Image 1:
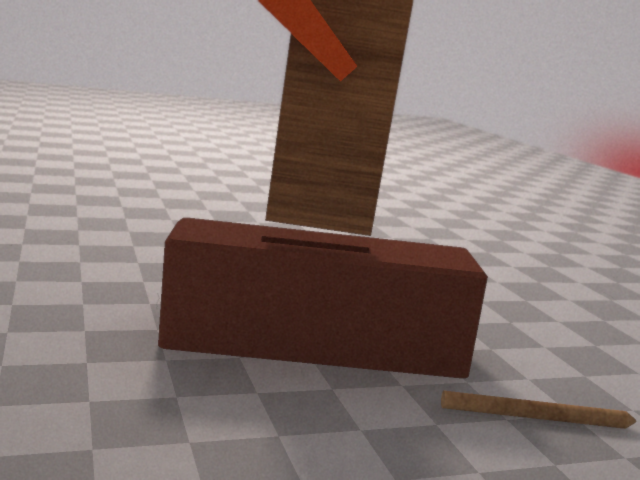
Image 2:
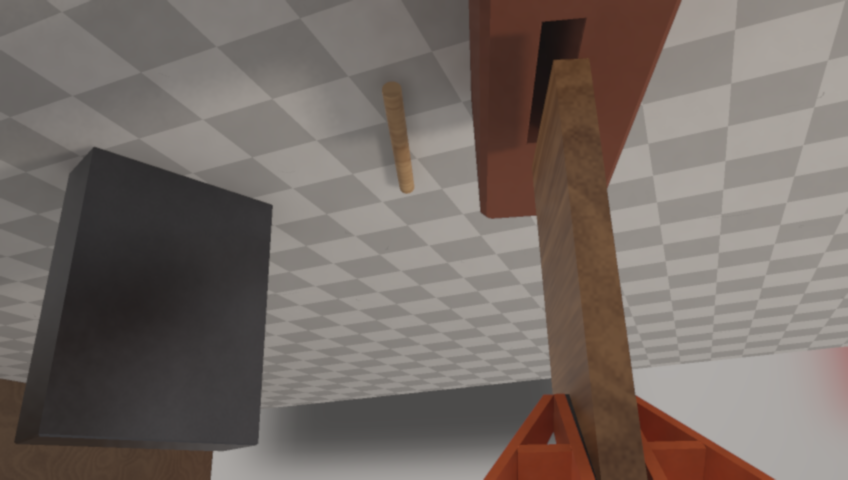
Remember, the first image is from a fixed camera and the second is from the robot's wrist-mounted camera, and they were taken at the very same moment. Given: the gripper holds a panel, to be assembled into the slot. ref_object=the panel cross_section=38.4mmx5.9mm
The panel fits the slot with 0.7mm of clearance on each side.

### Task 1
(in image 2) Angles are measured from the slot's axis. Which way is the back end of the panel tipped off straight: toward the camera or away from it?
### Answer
The back end is tipped away from the camera.
